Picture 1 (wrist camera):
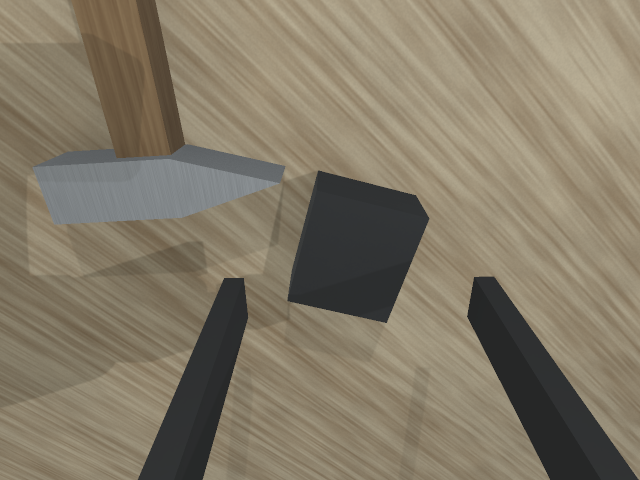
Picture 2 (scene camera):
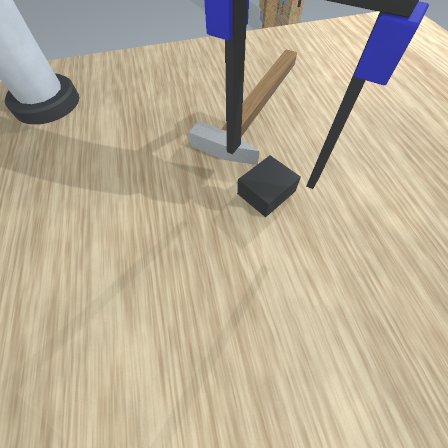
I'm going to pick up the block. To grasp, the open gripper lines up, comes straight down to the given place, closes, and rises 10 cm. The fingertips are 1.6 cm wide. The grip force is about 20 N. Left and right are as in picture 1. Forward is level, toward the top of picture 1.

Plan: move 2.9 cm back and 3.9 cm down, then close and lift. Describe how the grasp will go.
It slips out as the fingers close.

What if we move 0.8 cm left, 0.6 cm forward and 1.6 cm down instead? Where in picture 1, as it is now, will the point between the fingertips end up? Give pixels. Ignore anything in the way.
(332, 259)
